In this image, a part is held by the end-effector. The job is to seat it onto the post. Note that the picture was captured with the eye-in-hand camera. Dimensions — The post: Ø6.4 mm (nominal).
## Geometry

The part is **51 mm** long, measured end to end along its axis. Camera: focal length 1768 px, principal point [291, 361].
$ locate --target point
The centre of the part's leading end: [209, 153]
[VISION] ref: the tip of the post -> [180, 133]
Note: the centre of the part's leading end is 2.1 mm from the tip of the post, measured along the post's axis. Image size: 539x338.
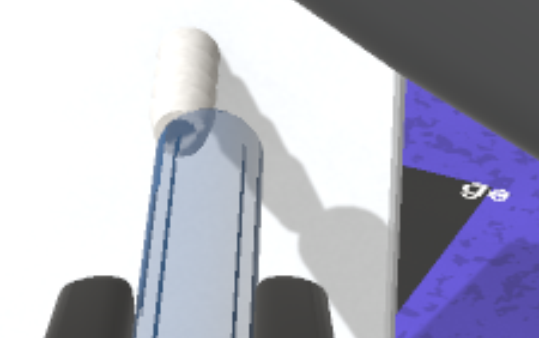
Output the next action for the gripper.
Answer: Tilt the part's back end 3° toward the camera, pivoting on its leading end. Move the part 3.0 mm left and 0.6 mm toward the camera. Then guide it straight on.

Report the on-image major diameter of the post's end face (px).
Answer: 53 px

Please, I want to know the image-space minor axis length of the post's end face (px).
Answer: 46 px

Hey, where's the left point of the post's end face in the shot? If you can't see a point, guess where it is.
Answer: [154, 131]

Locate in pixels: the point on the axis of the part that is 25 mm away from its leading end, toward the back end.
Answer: [195, 317]

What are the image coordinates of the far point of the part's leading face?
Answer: [205, 197]

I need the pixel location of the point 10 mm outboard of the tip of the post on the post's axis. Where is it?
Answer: [174, 188]

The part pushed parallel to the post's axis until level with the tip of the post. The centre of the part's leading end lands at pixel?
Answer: [210, 142]
